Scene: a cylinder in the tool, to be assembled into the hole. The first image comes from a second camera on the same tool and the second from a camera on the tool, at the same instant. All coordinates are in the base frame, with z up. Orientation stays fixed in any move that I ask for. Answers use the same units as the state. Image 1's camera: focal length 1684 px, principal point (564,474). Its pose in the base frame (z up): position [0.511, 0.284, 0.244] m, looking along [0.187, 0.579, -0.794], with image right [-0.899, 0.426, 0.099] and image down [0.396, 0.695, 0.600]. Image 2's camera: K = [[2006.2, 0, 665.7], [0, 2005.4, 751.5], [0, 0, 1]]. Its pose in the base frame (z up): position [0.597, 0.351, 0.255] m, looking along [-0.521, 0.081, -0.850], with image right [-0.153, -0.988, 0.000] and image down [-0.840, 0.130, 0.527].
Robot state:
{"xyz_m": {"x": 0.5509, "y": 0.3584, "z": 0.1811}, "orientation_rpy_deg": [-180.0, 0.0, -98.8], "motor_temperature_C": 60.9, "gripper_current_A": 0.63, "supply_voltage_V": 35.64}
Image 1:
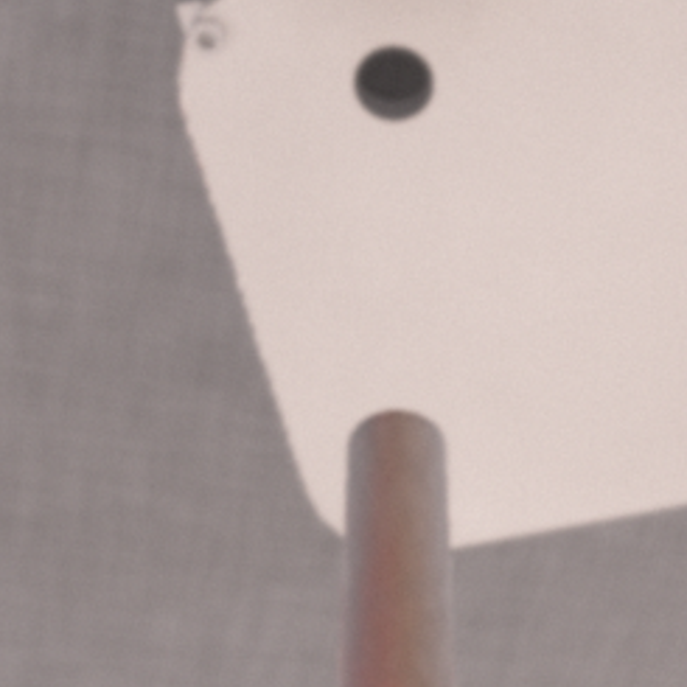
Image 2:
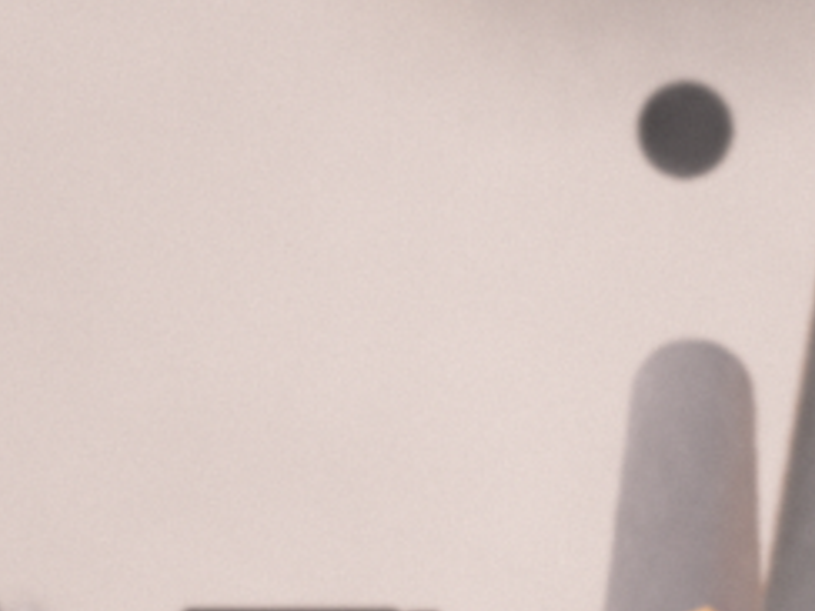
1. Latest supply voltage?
35.64 V
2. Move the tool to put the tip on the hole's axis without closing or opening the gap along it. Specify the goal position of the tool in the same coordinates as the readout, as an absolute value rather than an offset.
{"x": 0.5497, "y": 0.3585, "z": 0.1811}
